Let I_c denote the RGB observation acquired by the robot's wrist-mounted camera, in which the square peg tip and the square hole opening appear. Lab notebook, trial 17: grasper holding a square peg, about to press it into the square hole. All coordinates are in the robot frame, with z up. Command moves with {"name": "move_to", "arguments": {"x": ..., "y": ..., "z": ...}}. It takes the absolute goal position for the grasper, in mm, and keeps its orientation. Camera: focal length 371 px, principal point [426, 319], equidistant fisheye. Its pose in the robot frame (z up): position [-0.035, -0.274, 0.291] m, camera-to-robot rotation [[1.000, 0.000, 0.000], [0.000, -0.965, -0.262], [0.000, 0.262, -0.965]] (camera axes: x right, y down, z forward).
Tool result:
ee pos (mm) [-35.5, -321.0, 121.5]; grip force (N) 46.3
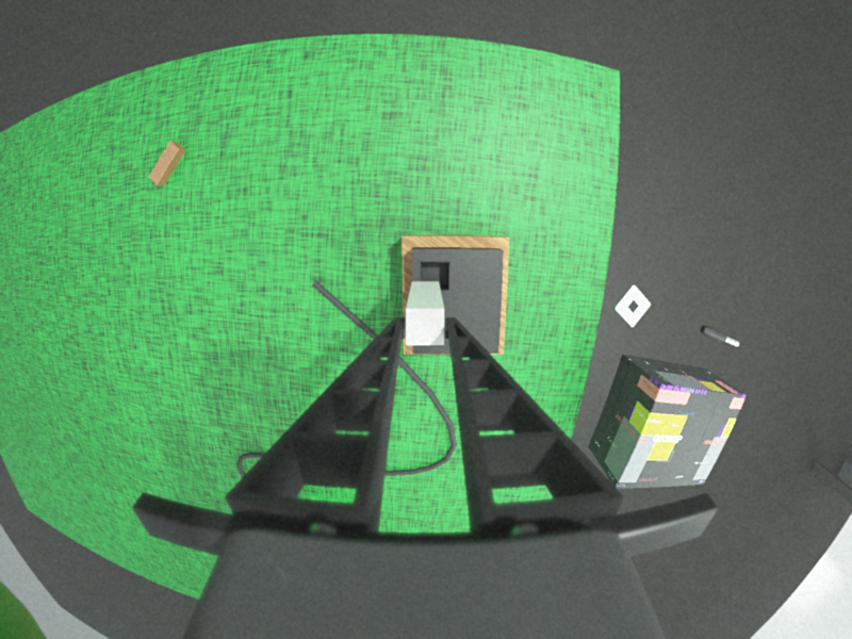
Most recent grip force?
46.3 N
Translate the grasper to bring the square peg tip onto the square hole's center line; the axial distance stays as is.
{"name": "move_to", "arguments": {"x": -29.0, "y": -312.0, "z": 121.5}}
